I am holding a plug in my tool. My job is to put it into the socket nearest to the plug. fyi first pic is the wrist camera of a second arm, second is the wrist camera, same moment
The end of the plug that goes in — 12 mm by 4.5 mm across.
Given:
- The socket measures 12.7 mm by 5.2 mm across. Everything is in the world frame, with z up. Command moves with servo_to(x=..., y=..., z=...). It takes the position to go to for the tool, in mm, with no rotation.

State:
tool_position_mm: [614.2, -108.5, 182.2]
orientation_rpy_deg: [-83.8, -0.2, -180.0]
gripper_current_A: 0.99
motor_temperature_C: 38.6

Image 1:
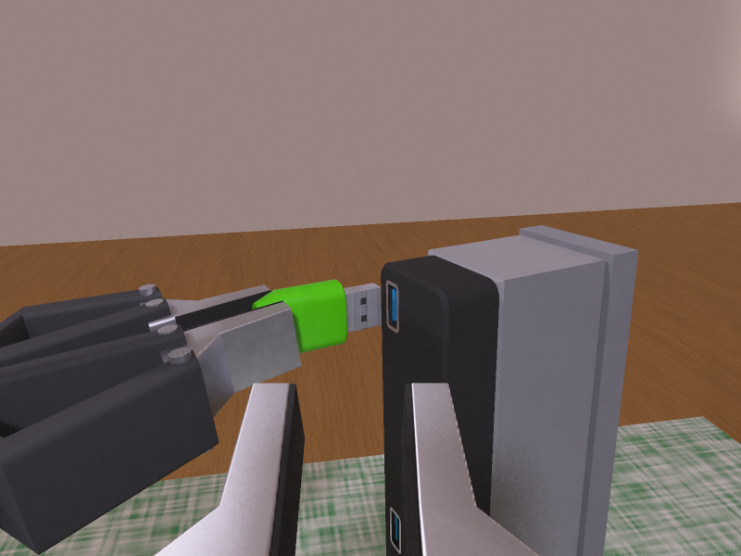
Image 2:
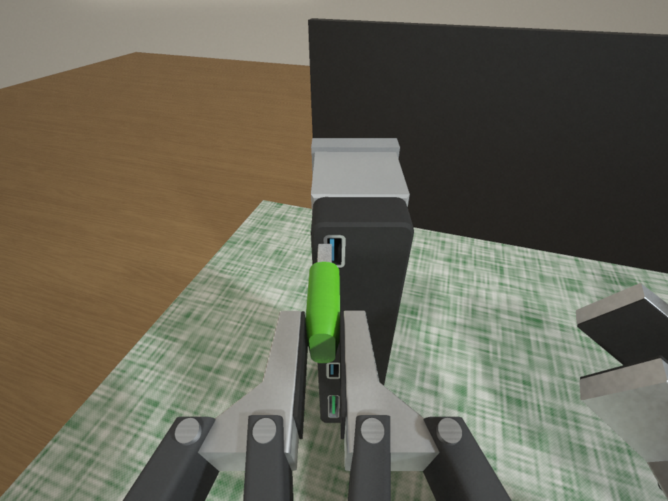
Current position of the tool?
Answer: [614.2, -108.5, 182.2]
